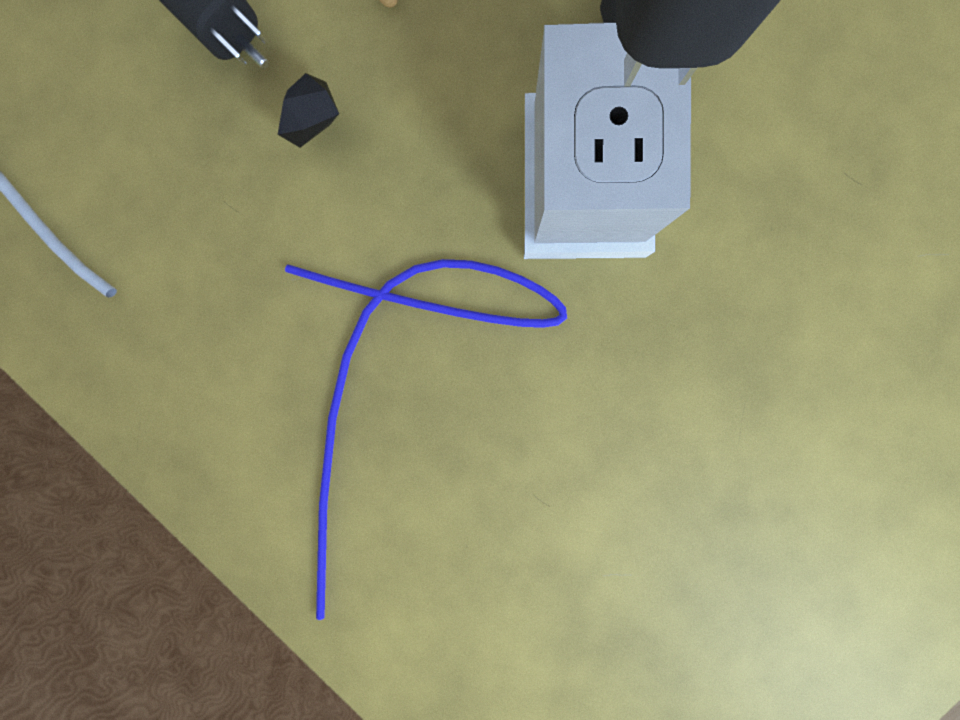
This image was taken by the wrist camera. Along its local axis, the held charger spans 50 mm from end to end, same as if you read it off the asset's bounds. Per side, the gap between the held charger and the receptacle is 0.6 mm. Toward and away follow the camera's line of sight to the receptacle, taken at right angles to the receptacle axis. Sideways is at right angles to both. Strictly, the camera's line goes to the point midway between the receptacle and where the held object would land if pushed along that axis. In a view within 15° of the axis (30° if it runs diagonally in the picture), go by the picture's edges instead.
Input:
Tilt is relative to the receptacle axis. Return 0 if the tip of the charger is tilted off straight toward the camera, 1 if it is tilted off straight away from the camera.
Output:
1
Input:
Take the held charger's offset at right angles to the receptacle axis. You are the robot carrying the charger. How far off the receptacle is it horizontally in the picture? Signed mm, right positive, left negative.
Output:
-2.0 mm
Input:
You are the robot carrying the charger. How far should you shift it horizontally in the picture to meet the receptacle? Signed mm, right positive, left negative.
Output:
+2.0 mm
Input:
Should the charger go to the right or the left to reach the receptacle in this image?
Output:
The right
